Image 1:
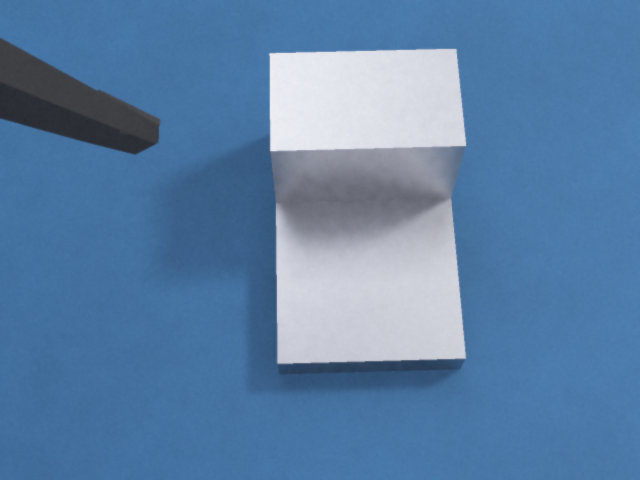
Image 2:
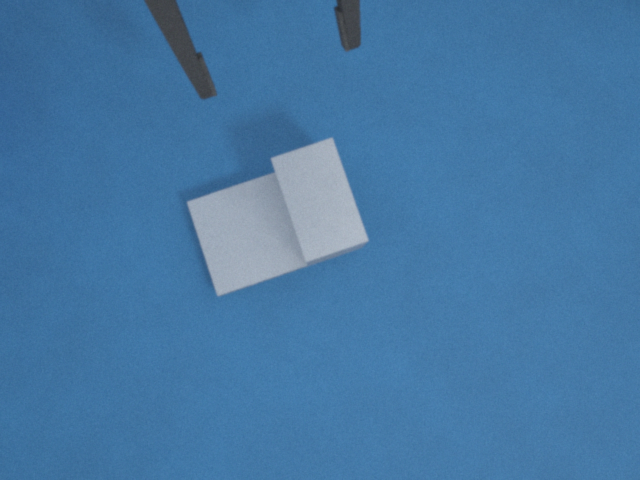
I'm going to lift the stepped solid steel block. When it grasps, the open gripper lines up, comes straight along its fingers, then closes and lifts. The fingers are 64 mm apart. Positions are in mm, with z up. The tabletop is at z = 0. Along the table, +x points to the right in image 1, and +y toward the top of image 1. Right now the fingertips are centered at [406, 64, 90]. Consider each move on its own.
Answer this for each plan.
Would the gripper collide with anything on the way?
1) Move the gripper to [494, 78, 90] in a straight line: No
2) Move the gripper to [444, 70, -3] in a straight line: Yes
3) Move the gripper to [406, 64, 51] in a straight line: No
